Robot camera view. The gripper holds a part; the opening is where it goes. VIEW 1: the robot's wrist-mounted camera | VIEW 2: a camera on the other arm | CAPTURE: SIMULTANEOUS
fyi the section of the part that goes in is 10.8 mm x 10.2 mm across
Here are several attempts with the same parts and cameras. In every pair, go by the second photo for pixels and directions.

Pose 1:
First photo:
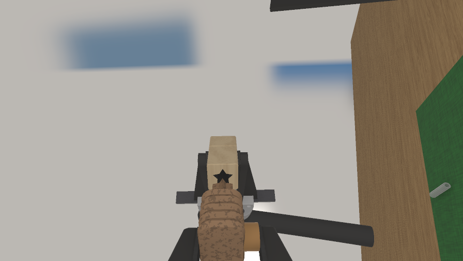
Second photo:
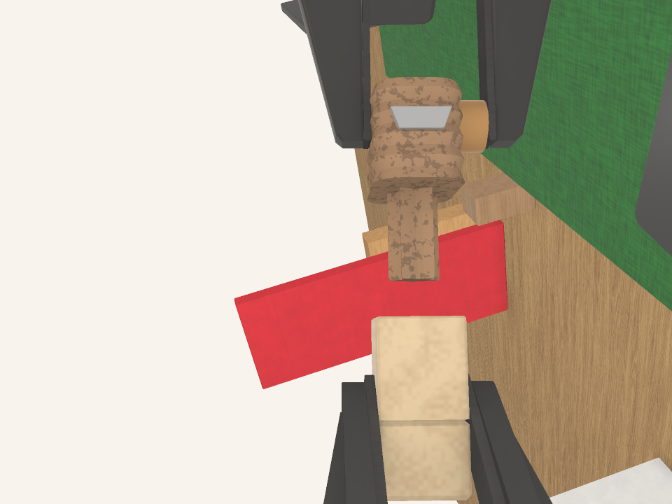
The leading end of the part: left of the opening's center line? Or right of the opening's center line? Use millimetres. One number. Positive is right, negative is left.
0.0
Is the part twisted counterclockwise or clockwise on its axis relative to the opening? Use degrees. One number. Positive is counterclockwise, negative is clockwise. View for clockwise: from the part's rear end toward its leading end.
0
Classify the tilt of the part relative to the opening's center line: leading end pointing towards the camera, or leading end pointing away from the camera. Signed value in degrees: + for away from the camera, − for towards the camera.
0

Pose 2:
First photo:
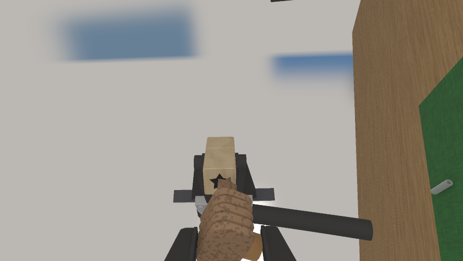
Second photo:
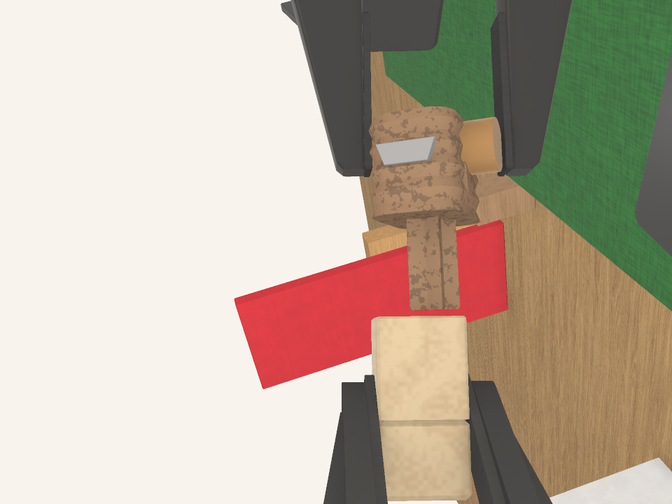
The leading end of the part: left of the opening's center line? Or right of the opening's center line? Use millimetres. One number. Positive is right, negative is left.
3.4
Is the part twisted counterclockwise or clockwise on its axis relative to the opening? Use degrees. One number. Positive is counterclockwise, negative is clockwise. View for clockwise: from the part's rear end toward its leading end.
-25
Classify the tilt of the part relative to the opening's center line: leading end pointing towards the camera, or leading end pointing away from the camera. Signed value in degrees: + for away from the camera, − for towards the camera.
2

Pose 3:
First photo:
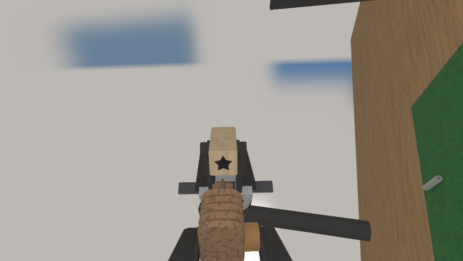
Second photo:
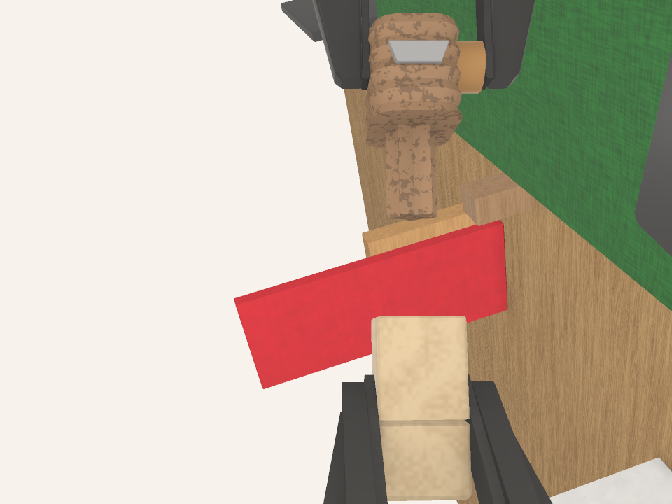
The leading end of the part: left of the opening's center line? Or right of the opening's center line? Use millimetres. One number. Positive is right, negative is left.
-0.1
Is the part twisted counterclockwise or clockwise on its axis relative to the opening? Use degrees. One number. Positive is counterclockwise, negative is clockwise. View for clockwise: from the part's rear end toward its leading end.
0
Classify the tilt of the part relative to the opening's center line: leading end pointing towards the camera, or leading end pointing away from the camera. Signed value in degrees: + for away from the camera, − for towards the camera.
0

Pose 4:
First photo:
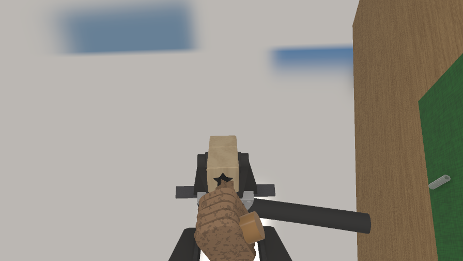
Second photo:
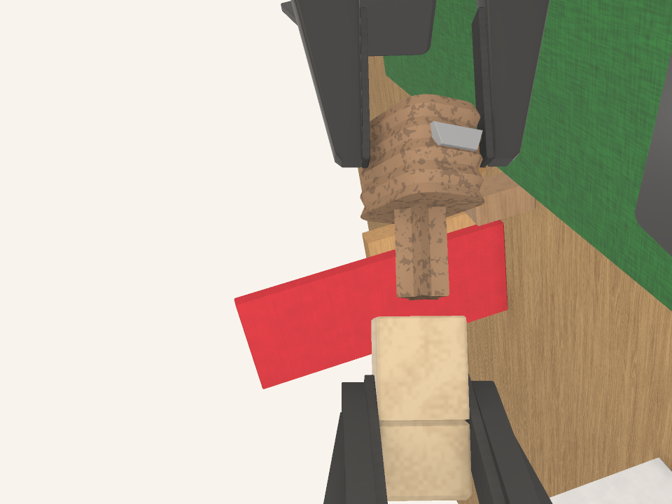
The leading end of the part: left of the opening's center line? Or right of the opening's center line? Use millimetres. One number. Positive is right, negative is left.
1.6
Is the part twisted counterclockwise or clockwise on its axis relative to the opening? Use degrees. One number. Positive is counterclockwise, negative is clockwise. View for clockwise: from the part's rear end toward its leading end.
26
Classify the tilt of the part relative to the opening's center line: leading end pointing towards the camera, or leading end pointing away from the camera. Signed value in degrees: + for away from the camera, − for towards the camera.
-3

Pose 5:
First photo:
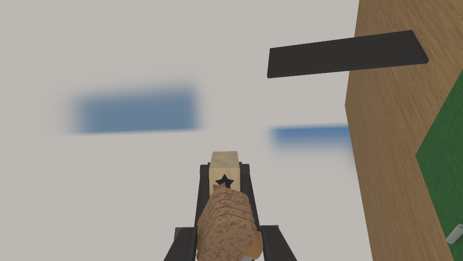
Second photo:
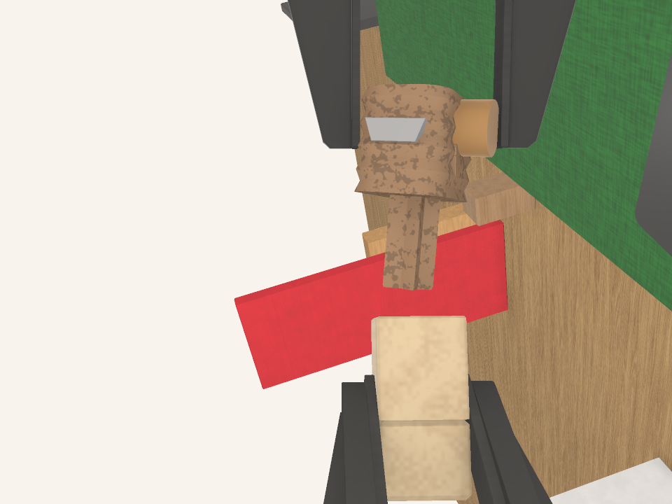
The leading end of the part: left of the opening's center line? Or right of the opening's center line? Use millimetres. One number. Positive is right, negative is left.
-2.1
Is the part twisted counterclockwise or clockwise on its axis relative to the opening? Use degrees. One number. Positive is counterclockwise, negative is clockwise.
-25
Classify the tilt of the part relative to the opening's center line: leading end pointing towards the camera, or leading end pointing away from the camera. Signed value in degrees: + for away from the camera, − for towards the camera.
9

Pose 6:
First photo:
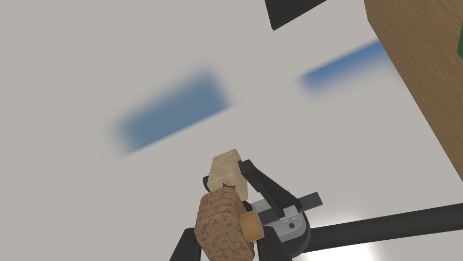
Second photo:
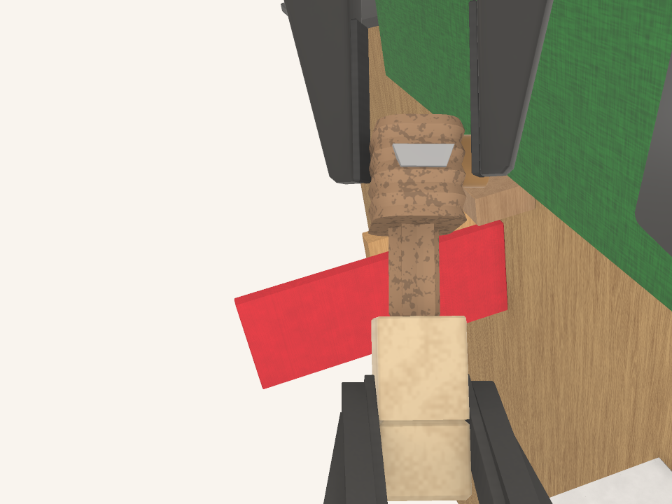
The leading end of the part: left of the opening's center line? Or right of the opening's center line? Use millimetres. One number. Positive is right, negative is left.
-0.1
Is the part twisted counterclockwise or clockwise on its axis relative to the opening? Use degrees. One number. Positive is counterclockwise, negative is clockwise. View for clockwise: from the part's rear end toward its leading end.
0
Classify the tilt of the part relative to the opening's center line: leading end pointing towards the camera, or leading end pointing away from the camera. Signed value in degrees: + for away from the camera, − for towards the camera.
0
